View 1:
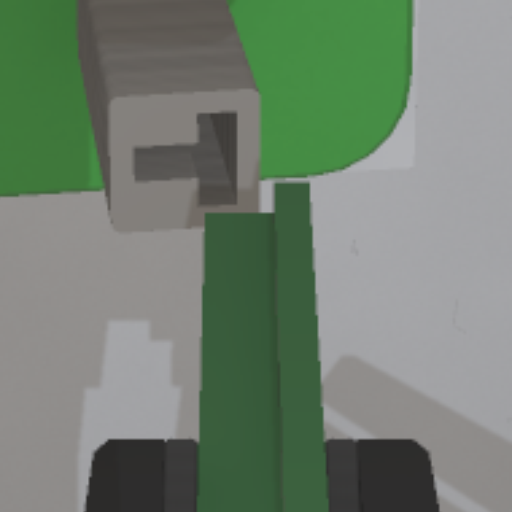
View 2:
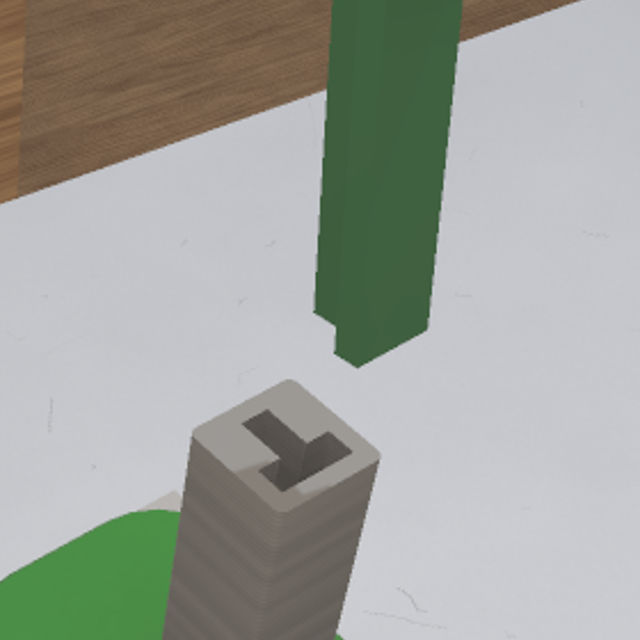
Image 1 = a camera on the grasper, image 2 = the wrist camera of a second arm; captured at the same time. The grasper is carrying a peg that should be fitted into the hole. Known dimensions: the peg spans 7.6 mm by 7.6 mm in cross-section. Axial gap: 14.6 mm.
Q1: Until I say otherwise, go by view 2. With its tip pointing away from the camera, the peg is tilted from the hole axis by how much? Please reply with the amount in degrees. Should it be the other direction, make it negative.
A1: -4.9
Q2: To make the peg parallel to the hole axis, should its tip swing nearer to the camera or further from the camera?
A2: Further
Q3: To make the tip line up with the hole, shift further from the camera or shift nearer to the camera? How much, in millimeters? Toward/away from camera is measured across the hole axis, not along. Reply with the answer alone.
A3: 1 mm further
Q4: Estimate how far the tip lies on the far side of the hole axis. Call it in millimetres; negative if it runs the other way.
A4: -1
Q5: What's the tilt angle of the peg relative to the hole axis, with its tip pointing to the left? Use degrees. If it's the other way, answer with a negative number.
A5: -6.4
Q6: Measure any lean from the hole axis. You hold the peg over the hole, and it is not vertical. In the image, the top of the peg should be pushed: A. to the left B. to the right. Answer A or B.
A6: B
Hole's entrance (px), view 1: [185, 161]
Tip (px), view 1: [256, 225]
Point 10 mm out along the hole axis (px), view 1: [201, 221]
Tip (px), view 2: [358, 331]
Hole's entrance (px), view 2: [285, 443]
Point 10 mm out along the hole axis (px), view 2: [302, 358]
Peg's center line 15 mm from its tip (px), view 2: [371, 167]
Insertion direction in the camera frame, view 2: [0.00, 0.66, 0.75]
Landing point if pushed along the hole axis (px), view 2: [329, 458]
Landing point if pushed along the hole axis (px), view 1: [229, 137]
